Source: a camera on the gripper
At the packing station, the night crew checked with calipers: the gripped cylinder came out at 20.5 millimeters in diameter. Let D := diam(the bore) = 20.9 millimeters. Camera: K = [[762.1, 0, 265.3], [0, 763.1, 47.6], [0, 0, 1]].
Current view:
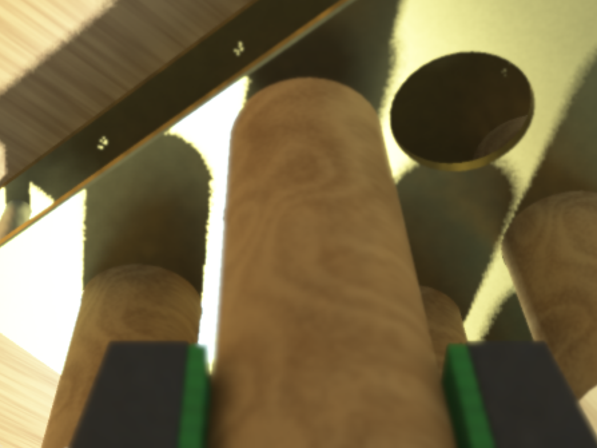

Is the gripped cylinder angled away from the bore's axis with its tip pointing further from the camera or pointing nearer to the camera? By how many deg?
0°
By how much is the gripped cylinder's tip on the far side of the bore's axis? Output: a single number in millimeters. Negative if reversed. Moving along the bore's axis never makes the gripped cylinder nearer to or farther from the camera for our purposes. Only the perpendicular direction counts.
-7
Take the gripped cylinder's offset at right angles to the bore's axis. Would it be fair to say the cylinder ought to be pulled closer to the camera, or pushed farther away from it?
pushed
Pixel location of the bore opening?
(461, 114)
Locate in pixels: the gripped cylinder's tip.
(305, 144)
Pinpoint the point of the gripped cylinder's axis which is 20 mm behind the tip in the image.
(314, 253)
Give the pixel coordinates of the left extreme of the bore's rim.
(390, 129)
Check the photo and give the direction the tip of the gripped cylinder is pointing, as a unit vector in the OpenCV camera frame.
[0.00, -0.49, 0.87]
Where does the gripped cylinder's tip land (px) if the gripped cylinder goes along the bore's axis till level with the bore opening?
(303, 104)
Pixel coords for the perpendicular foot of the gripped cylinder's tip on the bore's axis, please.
(477, 153)
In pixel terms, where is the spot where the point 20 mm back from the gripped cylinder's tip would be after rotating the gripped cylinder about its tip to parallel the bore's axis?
(314, 254)
